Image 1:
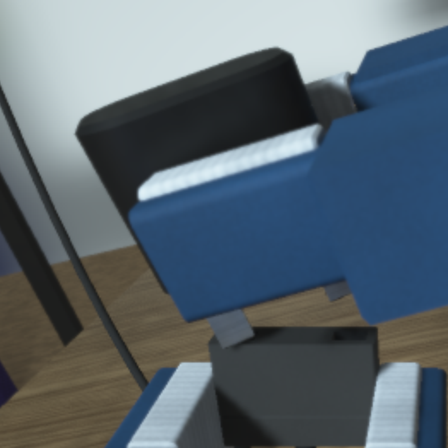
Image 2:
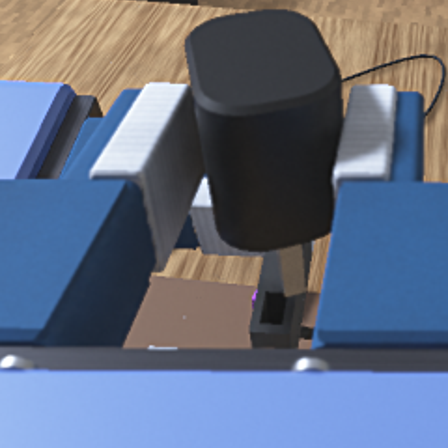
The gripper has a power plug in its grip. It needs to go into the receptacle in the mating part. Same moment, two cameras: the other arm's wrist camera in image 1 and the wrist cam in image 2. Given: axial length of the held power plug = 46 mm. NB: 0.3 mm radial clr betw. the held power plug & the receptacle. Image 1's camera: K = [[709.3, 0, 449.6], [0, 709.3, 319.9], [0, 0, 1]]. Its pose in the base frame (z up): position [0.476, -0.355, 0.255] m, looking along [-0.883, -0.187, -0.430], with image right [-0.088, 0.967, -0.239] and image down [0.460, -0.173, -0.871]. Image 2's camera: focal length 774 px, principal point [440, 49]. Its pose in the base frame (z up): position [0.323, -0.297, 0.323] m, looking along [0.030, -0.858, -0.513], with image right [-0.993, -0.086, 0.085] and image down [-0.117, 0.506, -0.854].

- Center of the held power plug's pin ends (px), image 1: [291, 316]
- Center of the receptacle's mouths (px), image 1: [294, 335]
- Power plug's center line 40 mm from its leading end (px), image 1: [199, 119]
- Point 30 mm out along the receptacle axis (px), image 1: [279, 186]
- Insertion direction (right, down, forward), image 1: [0.00, 0.91, 0.42]
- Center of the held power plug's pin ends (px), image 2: [282, 247]
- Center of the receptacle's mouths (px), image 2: [282, 258]
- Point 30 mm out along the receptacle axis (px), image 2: [277, 174]
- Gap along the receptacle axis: 4.2 mm
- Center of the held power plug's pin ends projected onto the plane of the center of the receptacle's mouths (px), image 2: [282, 257]
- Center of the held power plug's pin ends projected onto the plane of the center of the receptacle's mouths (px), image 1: [293, 335]
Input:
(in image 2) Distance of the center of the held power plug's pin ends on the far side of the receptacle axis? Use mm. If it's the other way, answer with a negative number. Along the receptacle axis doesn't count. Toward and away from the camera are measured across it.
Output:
0.2
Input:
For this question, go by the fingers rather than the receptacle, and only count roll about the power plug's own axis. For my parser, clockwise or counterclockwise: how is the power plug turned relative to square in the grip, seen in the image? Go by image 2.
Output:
counterclockwise
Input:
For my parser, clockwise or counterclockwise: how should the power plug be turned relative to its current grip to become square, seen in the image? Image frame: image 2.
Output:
clockwise
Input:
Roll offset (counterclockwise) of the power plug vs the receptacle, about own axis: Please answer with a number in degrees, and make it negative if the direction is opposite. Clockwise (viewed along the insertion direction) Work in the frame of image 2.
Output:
21
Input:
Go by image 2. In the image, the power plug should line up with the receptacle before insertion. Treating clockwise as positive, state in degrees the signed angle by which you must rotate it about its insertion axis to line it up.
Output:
+21°
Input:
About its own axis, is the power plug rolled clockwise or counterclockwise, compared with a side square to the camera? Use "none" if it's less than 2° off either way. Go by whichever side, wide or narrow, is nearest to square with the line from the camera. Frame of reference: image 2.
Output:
Counterclockwise
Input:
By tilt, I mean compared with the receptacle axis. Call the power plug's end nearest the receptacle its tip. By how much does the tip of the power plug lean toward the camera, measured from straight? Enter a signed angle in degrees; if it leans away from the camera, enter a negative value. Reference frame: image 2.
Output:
17°
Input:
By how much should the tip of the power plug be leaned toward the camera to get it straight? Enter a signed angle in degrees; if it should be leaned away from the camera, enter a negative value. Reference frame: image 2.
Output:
-17°
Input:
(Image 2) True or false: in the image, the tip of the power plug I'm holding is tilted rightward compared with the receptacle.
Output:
True
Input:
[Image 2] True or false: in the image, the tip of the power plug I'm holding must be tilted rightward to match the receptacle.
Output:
False
